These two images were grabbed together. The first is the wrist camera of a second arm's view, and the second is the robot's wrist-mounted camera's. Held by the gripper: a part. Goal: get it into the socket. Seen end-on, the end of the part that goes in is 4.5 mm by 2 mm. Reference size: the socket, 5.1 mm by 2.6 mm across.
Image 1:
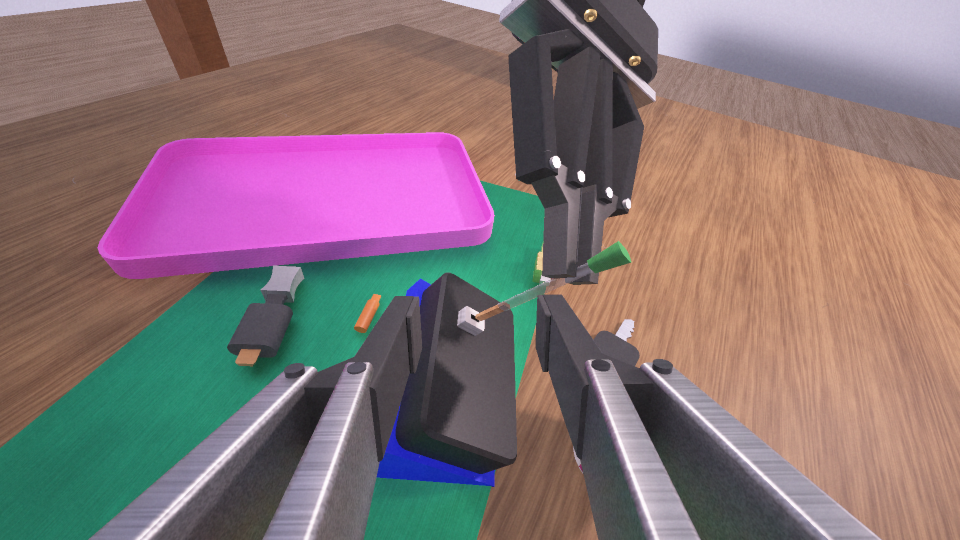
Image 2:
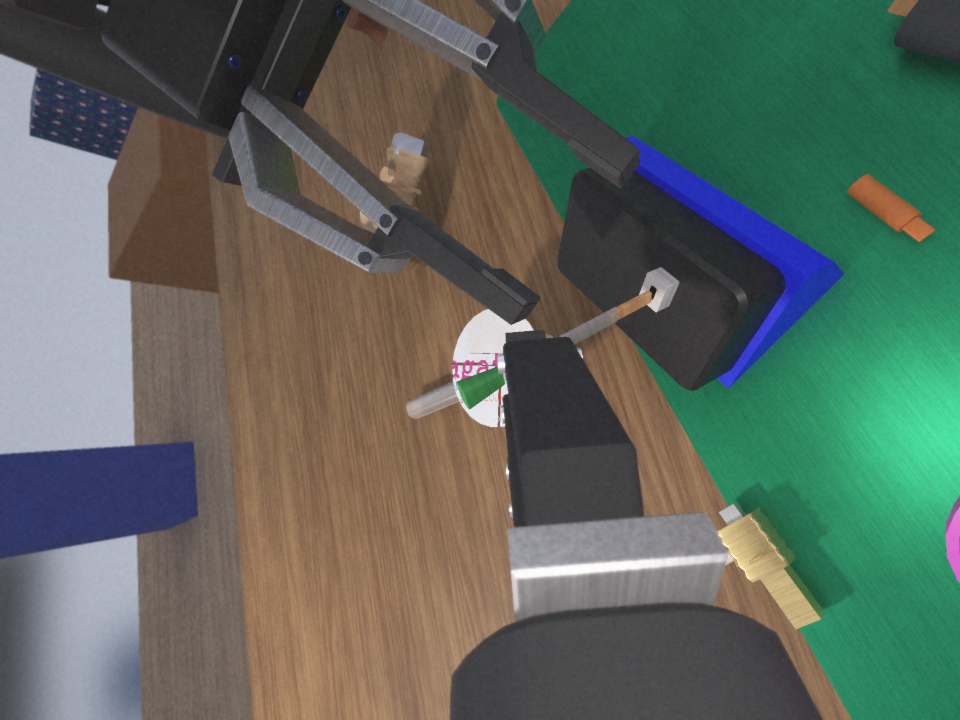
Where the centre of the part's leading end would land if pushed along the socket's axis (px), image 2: (651, 295)
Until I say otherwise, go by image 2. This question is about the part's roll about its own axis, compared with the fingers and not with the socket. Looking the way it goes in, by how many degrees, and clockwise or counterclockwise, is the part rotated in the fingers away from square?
It's rotated 9° clockwise away from square.
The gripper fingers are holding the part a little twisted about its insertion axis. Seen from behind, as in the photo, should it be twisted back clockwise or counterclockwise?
Counterclockwise
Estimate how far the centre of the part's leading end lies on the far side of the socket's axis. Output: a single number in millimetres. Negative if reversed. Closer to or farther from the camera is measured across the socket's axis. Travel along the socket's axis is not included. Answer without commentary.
0.8
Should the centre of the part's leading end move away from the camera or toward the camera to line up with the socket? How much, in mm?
0.8 mm toward
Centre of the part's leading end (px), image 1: (478, 318)
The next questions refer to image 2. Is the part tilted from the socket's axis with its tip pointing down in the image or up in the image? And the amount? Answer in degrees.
3° up
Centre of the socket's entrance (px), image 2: (652, 292)
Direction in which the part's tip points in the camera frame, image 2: [0.87, -0.45, 0.21]
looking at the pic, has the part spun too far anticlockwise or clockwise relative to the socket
anticlockwise
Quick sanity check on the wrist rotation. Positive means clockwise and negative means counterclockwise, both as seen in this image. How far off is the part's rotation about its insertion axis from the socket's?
-10°
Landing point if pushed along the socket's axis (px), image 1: (476, 318)
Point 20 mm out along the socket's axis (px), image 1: (504, 298)
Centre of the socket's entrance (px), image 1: (475, 318)
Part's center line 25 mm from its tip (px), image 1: (521, 298)
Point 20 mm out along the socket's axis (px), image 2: (607, 313)
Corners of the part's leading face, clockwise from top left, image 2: (647, 289), (651, 292), (651, 302), (647, 299)
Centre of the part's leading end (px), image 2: (649, 296)
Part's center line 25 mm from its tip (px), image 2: (589, 328)
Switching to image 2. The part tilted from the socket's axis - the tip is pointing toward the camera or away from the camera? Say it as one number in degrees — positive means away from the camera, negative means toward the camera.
-9
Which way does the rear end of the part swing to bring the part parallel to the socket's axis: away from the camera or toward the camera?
Toward
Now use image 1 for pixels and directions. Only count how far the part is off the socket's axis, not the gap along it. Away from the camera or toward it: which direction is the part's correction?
Toward the camera.
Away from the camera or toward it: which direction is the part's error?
Away from the camera.
